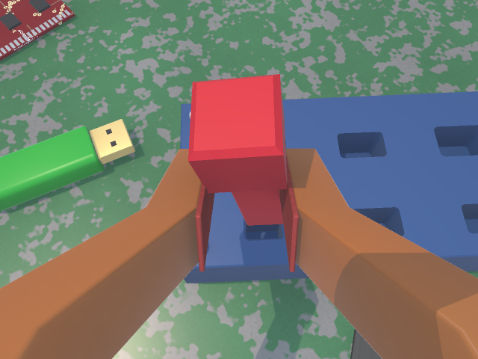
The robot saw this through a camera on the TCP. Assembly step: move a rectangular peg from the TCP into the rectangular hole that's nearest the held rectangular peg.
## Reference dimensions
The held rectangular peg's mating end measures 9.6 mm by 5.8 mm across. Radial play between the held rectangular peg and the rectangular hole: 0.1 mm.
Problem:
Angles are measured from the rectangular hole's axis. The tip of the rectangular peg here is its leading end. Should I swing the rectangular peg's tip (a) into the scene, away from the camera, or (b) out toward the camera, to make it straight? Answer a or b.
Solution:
b

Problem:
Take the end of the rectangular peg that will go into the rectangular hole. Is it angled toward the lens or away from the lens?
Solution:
Away from the lens

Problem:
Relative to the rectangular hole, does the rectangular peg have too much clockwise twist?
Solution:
Yes.

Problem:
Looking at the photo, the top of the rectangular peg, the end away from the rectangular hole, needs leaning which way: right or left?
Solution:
right

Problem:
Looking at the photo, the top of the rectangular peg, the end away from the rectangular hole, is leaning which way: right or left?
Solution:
left
